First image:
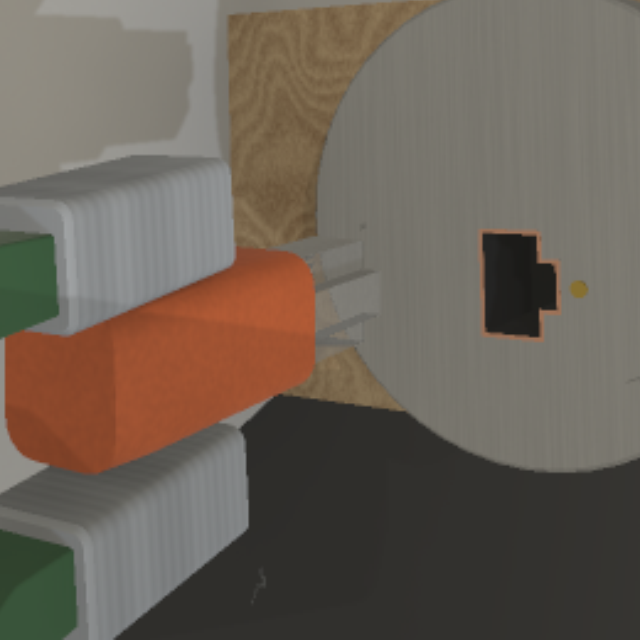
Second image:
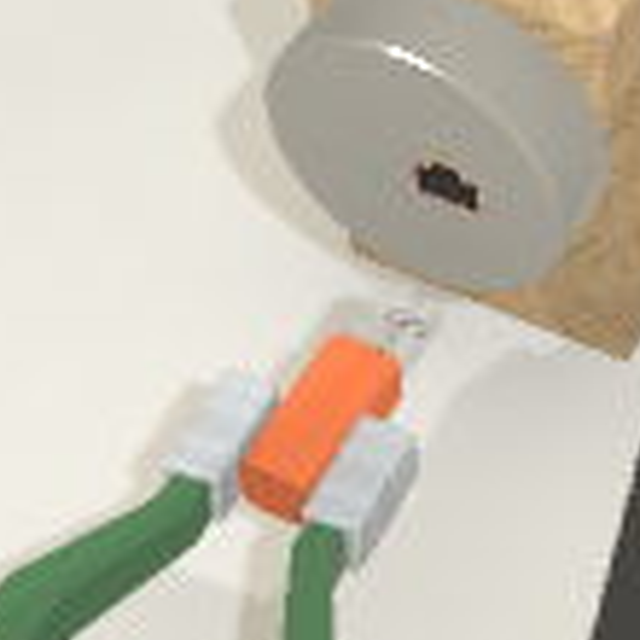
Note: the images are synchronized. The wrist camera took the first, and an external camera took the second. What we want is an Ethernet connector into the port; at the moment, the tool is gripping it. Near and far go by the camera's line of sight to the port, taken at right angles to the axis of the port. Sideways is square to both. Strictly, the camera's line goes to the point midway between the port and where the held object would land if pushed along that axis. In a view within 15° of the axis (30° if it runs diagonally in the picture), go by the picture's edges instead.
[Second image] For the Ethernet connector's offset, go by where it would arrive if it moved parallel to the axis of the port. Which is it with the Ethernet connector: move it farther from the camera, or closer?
Move it closer to the camera, 14 mm.
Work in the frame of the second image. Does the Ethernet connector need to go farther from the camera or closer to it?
Closer to the camera, by 14 mm.
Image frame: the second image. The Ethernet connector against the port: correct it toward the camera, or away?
toward the camera
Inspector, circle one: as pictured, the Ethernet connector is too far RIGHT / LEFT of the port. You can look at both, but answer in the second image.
Right
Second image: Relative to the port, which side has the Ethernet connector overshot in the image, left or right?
Right
